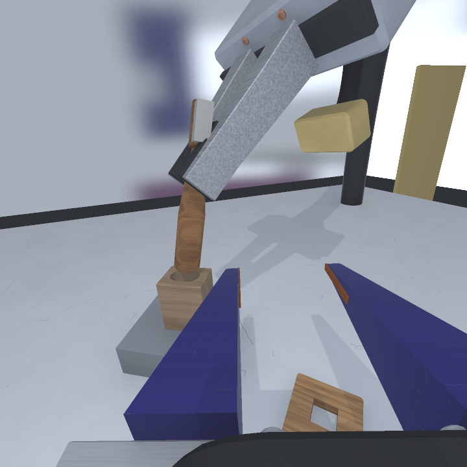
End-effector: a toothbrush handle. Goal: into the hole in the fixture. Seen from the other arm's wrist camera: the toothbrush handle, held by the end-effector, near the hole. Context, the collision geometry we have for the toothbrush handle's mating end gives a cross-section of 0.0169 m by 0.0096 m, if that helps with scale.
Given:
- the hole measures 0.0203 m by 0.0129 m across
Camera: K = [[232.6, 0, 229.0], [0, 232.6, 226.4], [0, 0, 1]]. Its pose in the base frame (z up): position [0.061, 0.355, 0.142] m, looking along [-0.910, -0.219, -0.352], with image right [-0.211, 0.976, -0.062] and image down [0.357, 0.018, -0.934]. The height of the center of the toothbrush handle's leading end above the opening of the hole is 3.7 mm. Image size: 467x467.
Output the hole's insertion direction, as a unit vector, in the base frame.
[0.00, 0.00, -1.00]

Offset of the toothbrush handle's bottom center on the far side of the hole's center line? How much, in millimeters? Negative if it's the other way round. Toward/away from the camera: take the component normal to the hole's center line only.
-1

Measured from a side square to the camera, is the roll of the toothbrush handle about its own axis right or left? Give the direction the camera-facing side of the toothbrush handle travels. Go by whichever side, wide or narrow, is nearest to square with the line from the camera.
right

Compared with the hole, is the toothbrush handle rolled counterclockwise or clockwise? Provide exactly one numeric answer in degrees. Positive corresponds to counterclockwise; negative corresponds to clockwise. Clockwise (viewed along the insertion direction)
+29

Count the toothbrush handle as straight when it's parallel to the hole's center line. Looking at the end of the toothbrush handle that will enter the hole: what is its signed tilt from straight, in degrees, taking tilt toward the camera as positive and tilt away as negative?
5°

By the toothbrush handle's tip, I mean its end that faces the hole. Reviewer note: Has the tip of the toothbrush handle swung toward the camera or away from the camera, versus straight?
The tip has swung 5° toward the camera.

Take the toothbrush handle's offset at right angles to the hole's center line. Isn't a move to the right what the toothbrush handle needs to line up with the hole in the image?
No

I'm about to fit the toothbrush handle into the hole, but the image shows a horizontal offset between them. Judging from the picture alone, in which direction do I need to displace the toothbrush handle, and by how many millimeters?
Left, 1 mm.

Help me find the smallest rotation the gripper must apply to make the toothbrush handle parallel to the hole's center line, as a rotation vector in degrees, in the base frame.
[9, 10, 0]

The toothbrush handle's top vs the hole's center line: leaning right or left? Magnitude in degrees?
12° right

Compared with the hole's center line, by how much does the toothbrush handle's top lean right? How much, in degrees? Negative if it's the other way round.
+12

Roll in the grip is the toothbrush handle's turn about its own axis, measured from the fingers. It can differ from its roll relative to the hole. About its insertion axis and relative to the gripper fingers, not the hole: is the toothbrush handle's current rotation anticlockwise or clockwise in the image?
clockwise

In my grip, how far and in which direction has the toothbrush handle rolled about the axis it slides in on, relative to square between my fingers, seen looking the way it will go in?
14° clockwise
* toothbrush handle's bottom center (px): [186, 271]
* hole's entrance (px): [184, 275]
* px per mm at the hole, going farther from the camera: 0.8
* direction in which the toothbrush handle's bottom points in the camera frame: [-0.13, 0.97, 0.22]
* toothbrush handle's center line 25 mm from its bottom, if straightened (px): [181, 236]
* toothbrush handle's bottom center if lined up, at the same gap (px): [184, 270]
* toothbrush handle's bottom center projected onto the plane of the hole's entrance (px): [187, 276]
